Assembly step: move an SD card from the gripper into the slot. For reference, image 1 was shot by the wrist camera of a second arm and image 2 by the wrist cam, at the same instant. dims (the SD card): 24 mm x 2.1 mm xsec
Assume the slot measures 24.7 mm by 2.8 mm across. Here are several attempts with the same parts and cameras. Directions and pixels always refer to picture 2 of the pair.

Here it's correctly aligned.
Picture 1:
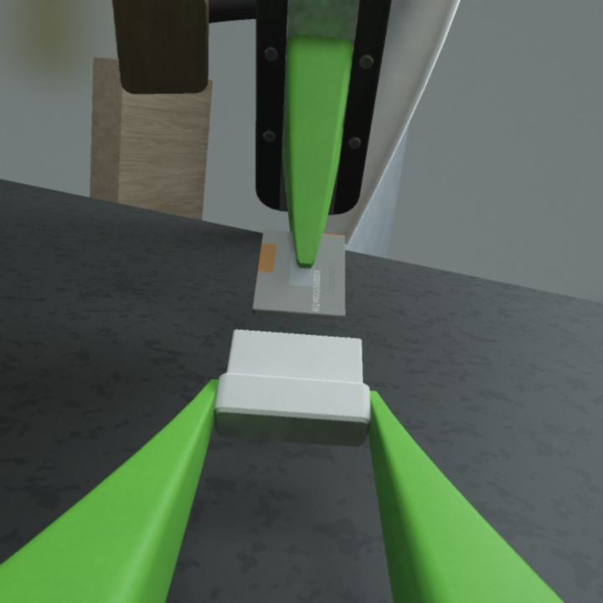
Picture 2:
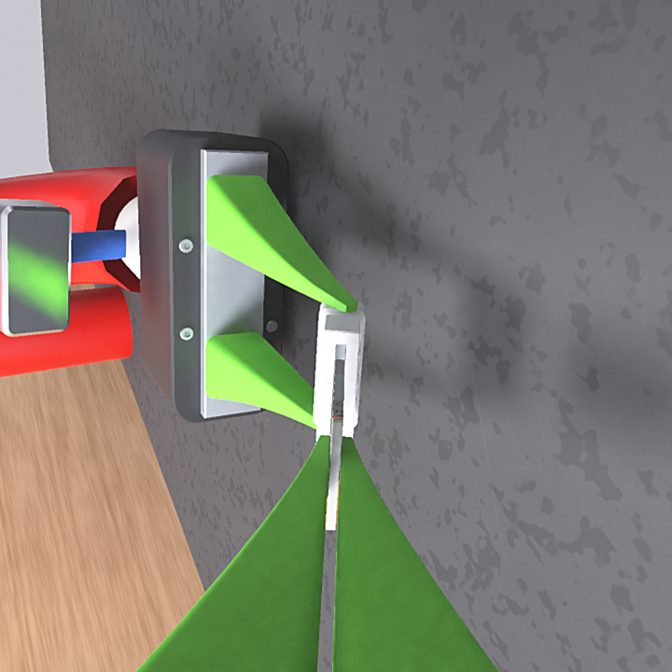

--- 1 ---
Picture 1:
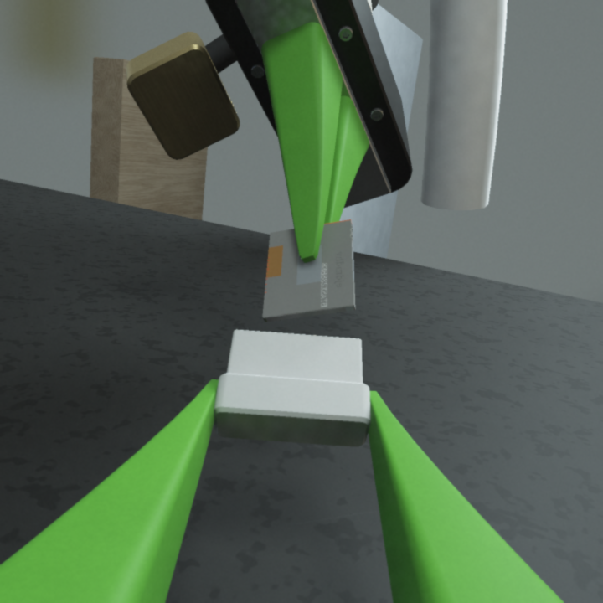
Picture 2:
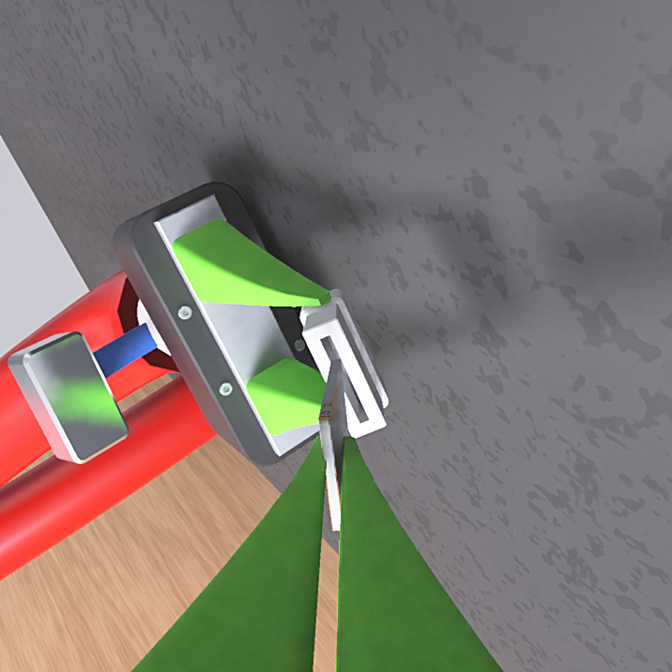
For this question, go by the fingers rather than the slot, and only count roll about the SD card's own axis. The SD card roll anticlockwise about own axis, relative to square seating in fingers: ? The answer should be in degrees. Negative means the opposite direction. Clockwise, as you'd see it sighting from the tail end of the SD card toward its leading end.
+10

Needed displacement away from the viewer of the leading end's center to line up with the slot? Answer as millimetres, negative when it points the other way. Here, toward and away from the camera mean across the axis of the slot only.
-3

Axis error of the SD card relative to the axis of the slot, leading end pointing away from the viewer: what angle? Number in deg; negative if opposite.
0

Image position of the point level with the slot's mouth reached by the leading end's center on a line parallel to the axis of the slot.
[341, 391]

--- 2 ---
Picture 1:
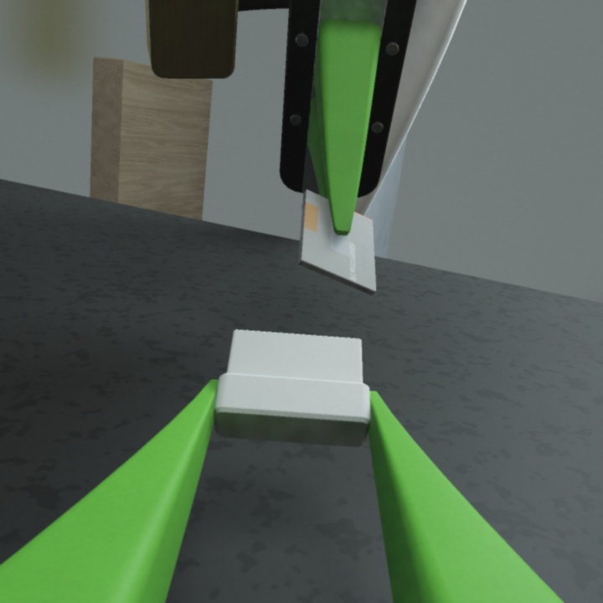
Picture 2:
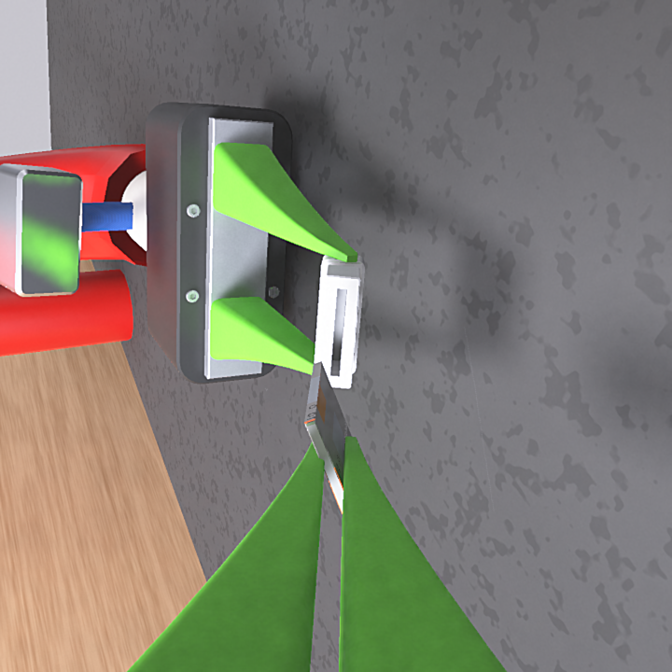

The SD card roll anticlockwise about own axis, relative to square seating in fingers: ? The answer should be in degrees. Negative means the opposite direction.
+24

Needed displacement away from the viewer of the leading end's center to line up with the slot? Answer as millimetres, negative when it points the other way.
-10

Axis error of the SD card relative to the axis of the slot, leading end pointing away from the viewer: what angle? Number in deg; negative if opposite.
0

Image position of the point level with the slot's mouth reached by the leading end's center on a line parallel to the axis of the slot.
[337, 369]
